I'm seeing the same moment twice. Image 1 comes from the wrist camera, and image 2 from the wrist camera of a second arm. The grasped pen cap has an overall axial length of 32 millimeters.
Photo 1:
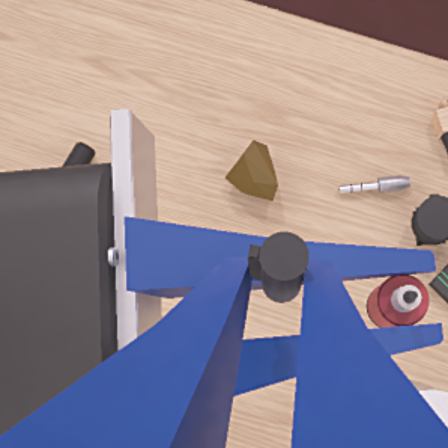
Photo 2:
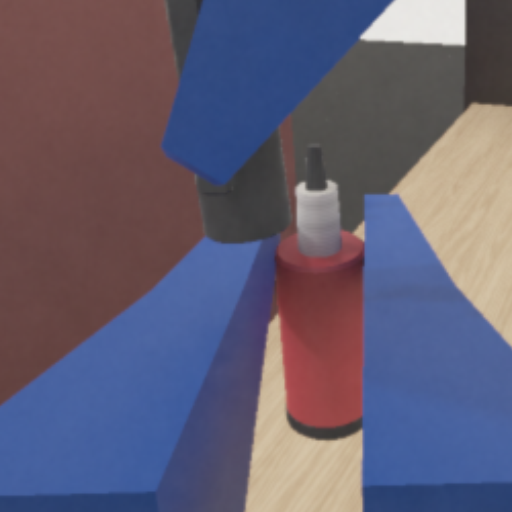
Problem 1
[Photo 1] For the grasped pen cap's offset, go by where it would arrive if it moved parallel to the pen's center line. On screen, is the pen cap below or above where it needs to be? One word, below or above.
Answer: above
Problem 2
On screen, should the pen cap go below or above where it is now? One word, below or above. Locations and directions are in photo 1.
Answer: below
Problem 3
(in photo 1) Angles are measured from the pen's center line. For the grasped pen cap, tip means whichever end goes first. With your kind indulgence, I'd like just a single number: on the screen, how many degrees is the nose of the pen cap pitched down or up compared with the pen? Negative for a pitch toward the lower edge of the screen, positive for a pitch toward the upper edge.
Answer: -4°
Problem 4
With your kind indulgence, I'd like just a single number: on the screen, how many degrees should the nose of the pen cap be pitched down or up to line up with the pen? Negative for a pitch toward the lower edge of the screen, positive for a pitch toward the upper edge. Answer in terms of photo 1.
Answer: +4°
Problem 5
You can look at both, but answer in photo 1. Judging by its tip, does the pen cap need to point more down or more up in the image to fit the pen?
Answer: up
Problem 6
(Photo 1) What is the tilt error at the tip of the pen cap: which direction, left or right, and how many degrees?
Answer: Left, 4°
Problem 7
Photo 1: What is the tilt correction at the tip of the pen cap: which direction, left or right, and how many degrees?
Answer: Right, 4°
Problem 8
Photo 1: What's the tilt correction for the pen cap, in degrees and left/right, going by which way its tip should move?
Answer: 4° right
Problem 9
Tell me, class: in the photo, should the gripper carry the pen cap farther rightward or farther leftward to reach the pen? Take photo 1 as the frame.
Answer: It should carry it farther rightward.
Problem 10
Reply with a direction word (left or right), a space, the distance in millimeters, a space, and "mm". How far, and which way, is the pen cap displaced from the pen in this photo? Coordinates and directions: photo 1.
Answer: left 33.5 mm
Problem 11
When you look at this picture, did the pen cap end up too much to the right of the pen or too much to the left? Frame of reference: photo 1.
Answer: left
